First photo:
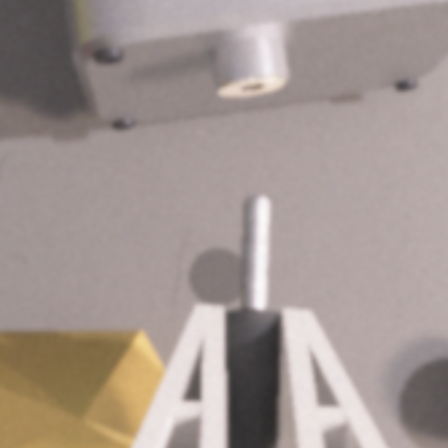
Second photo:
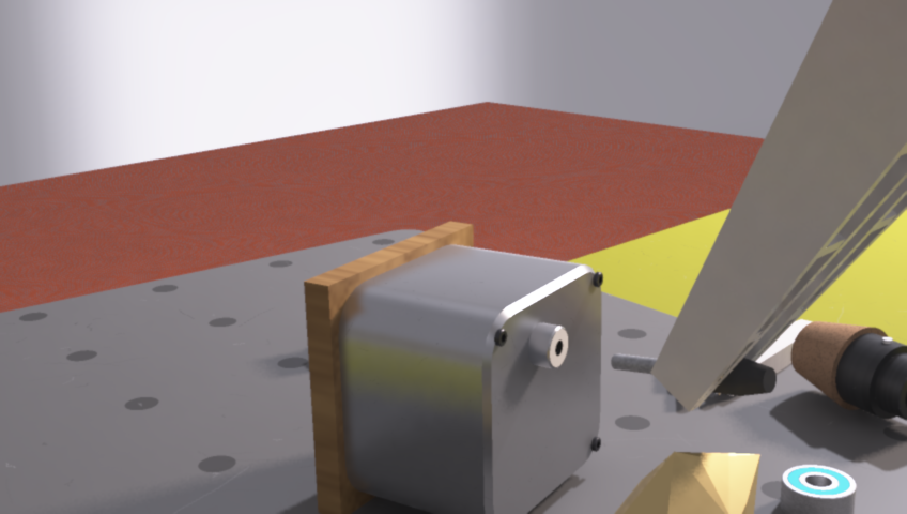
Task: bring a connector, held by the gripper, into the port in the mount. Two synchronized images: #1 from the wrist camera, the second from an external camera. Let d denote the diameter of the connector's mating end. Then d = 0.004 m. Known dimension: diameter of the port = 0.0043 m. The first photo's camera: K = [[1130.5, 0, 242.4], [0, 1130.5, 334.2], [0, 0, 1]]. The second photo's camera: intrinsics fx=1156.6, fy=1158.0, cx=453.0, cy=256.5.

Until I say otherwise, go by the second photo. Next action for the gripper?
Tilt the connector's tail end 3.6° toward the bottom of the picture and 13.8° to the far side, pivoting on its leading end. Shift the connector 0.06 cm toward the top of the picture and 0.16 cm to the far side. Then guide it straight in.
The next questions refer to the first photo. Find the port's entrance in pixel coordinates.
x=251, y=87
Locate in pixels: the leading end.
x=256, y=197
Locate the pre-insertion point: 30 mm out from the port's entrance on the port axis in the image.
x=280, y=282
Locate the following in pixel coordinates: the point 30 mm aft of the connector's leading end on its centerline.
x=249, y=393
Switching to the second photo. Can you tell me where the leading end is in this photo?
x=614, y=361
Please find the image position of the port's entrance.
x=558, y=347
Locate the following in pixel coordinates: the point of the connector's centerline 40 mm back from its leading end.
x=754, y=378
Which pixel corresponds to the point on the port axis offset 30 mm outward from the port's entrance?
x=665, y=369
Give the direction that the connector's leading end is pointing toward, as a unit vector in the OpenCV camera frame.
[-0.70, -0.03, 0.71]
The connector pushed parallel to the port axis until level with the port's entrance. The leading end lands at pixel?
x=555, y=349
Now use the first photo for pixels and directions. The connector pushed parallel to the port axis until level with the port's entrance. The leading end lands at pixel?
x=240, y=88
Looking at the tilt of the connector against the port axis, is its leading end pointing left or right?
Right
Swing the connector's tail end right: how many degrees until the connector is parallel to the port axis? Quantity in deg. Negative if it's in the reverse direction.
+10.2
